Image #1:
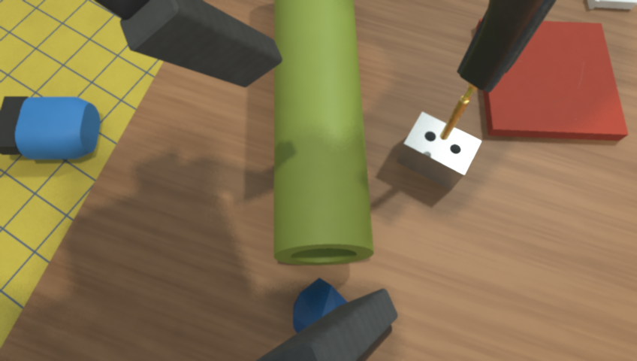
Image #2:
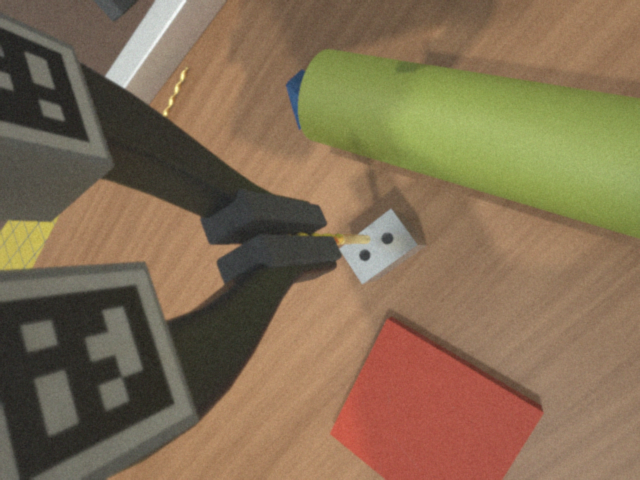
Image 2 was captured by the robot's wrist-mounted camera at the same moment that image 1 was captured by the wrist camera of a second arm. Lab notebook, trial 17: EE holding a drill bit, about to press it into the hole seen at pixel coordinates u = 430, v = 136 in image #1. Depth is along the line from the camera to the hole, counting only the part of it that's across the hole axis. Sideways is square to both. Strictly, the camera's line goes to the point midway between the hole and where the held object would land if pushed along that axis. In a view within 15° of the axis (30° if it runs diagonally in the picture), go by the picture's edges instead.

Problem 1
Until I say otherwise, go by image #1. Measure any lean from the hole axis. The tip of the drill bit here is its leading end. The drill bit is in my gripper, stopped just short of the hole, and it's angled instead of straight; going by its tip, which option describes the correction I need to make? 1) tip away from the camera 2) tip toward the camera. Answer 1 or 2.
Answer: 1
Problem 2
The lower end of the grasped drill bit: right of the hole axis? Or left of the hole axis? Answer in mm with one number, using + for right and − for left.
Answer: 5
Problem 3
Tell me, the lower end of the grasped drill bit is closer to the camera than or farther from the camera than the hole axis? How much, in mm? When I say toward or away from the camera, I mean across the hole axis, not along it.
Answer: Closer, 3 mm
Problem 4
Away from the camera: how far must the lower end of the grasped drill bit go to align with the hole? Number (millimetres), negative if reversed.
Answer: 3
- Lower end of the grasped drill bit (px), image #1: (443, 137)
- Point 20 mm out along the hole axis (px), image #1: (443, 111)
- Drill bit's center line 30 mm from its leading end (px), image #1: (469, 91)
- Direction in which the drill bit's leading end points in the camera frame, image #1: [-0.02, 0.40, 0.92]
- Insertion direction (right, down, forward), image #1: [-0.01, 0.37, 0.93]
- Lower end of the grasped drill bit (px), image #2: (366, 239)
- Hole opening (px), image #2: (387, 238)
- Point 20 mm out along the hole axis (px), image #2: (369, 236)
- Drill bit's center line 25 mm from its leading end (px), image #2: (340, 239)
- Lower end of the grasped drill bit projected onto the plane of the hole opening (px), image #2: (373, 239)
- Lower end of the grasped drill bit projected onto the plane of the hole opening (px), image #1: (437, 146)
